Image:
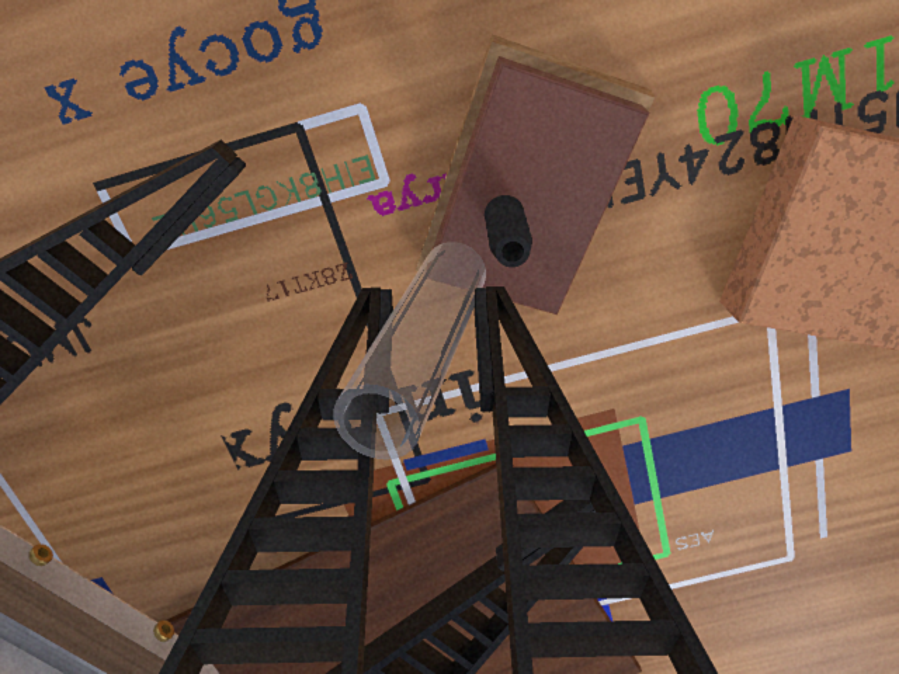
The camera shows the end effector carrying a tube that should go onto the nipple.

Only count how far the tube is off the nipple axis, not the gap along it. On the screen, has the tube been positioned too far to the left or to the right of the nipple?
It has been positioned too far to the left.

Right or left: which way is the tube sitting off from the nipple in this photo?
left

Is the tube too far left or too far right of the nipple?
left

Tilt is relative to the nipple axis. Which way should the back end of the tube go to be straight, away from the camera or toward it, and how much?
Away from the camera, 5 degrees.

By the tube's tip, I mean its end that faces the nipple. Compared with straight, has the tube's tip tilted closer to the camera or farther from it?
Farther from the camera.

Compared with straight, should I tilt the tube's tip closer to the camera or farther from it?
Closer to the camera.

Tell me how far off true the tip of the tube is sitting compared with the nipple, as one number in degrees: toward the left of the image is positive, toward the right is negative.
-13°

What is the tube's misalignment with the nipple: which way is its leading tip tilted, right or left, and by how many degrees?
Right, 13 degrees

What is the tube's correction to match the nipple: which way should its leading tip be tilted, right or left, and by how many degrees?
Left, 13 degrees
